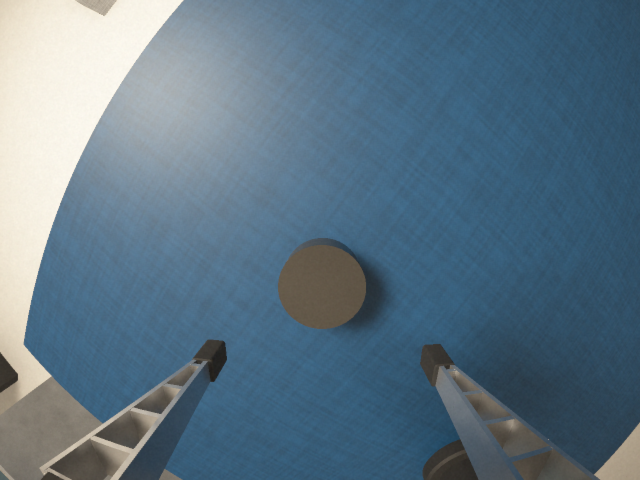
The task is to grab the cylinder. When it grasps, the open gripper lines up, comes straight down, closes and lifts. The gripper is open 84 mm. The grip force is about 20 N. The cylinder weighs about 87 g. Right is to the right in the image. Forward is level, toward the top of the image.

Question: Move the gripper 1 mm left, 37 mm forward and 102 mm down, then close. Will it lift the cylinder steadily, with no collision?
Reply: No

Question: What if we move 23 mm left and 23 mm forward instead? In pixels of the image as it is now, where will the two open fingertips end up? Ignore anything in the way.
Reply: [172, 299] and [371, 307]

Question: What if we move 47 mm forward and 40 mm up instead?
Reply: [170, 266] and [476, 272]
